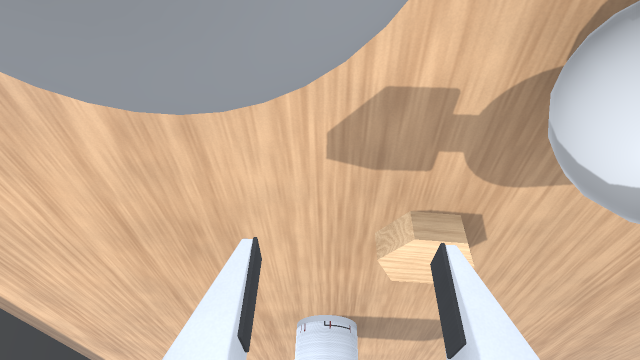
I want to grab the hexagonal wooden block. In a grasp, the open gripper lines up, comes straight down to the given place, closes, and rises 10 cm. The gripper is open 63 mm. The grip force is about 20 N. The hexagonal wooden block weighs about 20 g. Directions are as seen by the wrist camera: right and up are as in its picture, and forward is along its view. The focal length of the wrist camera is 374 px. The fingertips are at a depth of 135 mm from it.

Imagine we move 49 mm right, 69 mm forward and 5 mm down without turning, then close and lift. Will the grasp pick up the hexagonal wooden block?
Yes.
